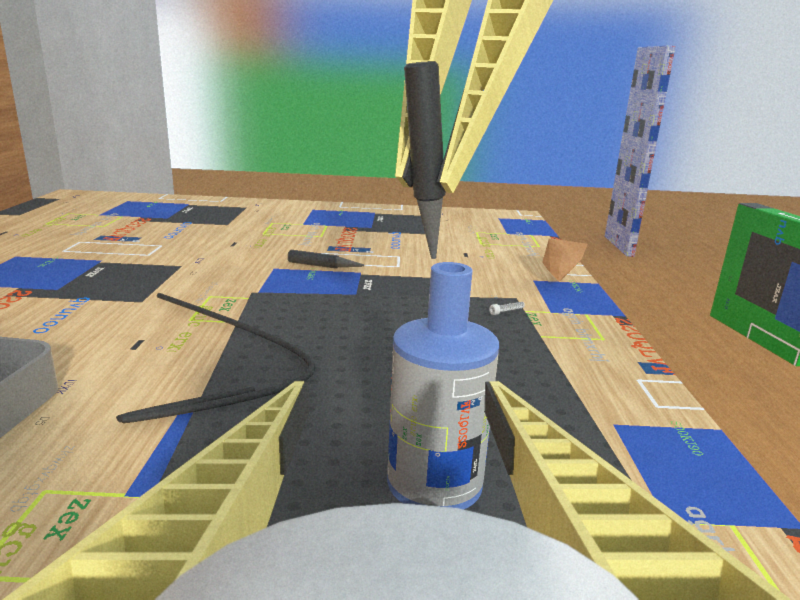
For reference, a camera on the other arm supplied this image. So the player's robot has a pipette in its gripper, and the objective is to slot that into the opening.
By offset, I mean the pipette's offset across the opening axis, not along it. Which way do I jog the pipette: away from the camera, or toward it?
toward

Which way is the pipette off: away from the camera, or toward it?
away

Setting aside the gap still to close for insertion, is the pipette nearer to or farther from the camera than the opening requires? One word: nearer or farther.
farther

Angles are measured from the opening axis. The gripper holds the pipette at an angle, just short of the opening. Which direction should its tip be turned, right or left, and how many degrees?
Left, 7 degrees

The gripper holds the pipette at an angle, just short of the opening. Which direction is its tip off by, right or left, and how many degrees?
Right, 7 degrees

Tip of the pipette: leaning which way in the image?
Right

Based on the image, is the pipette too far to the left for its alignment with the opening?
Yes

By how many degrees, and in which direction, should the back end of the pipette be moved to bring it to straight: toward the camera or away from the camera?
3°, away from the camera

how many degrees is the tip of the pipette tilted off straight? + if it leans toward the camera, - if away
-3°

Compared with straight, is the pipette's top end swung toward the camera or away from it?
The top end is swung toward the camera.
